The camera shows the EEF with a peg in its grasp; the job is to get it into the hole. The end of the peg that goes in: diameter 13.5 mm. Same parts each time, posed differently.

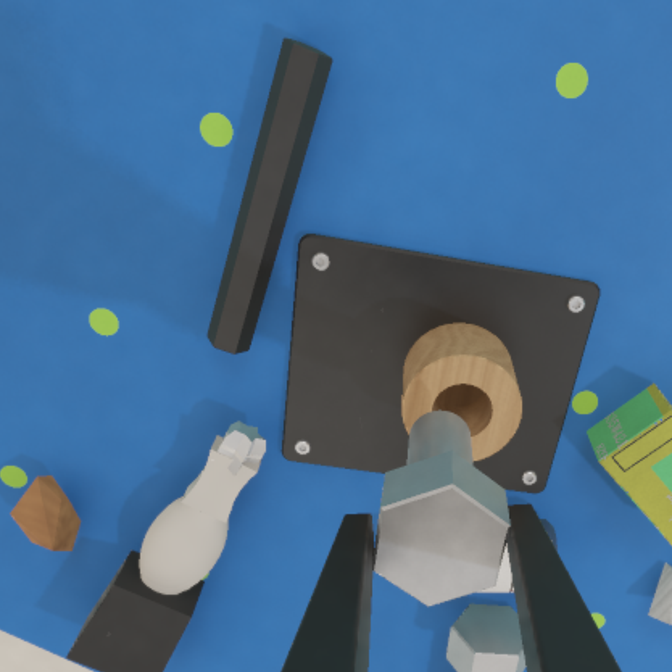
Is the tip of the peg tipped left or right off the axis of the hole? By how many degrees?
Right, 1°

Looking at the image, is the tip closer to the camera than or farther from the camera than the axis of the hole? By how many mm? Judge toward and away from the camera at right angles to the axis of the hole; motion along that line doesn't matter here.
Farther, 0.4 mm

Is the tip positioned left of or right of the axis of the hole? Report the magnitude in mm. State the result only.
Left, 5.5 mm

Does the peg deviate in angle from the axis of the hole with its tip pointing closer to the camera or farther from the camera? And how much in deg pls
Farther, 3°

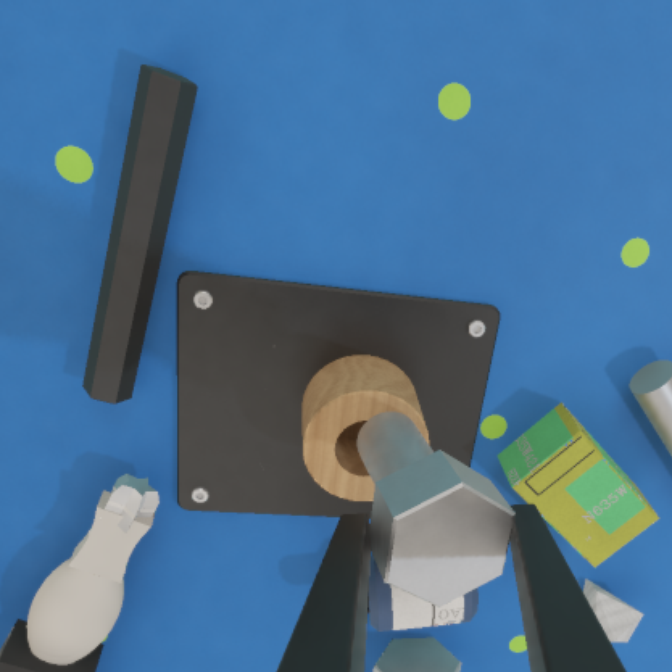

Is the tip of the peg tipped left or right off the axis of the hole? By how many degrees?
Left, 9°

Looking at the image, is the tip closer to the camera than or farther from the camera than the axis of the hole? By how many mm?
Closer, 2.7 mm

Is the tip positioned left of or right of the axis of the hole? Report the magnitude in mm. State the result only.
Right, 4.8 mm

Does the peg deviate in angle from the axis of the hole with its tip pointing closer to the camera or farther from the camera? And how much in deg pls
0°

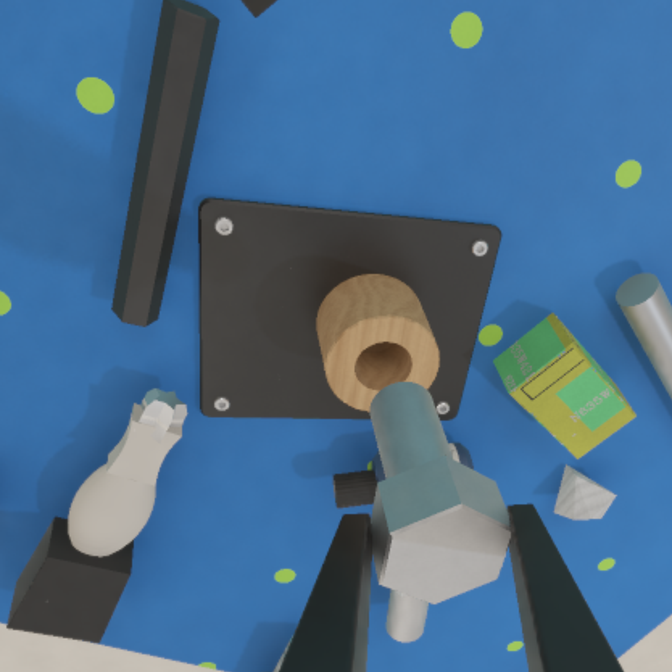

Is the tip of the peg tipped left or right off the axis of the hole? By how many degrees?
0°

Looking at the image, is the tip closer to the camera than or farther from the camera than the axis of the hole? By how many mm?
Closer, 7.1 mm

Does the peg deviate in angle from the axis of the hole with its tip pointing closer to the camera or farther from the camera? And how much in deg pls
0°

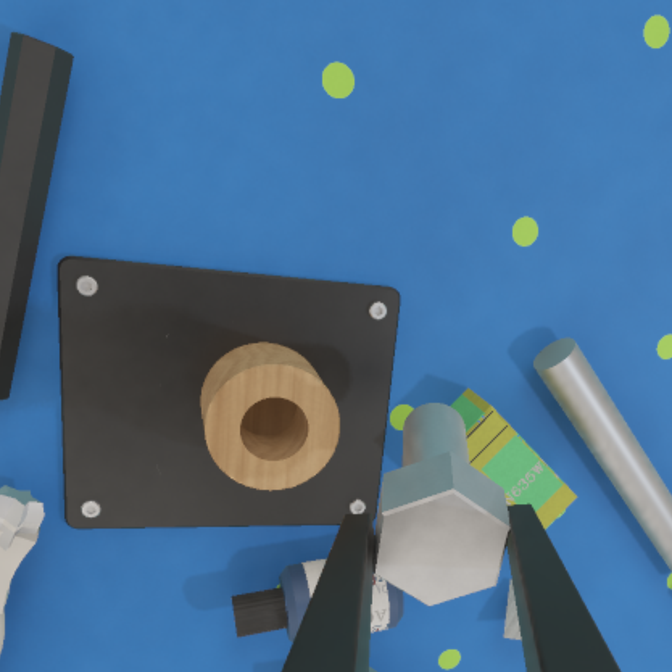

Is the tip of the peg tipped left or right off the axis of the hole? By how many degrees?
Right, 16°

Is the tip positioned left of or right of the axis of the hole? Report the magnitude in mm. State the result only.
Right, 33.0 mm

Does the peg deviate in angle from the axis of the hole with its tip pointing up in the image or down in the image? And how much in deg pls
Up, 9°

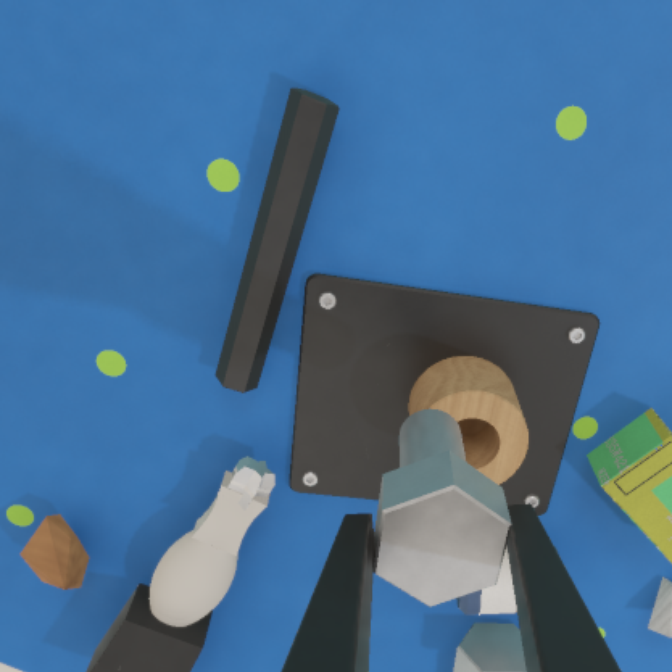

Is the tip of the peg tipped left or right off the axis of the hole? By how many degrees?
0°

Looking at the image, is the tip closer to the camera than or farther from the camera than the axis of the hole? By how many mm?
Closer, 9.8 mm

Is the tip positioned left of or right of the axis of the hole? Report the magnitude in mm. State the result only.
Left, 8.7 mm

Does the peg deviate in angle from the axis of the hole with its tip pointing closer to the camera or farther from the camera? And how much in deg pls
Farther, 3°

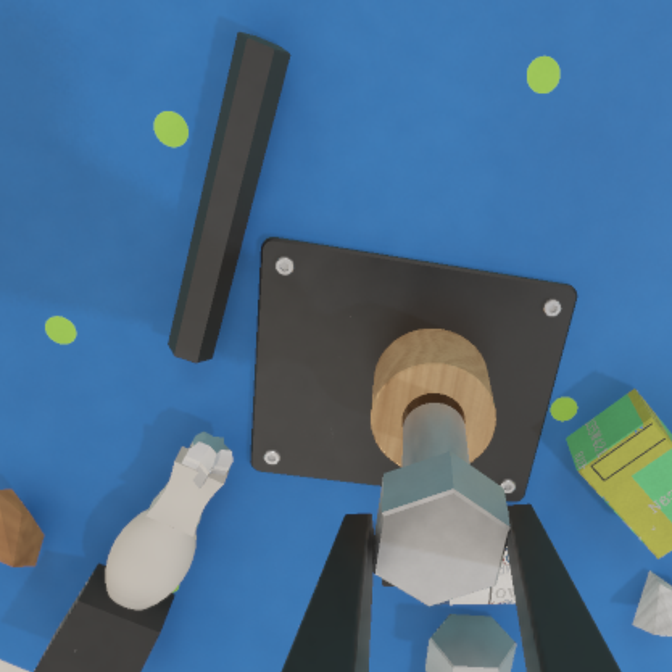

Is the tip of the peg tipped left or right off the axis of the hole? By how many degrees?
0°

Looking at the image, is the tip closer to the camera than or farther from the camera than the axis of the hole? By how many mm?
0.0 mm

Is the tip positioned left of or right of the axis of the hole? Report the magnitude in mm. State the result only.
0.0 mm

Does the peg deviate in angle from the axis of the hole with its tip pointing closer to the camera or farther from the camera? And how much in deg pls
0°
